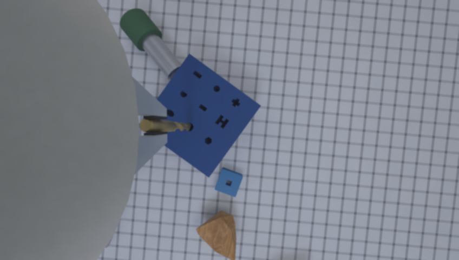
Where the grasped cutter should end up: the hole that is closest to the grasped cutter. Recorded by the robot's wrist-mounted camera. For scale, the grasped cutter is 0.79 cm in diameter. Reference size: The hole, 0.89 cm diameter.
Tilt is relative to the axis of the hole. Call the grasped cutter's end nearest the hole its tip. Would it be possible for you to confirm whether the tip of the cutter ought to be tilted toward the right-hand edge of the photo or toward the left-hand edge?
It ought to be tilted toward the left-hand edge.
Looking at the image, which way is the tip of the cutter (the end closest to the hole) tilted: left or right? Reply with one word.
right
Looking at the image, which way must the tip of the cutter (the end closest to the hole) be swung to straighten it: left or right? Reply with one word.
left
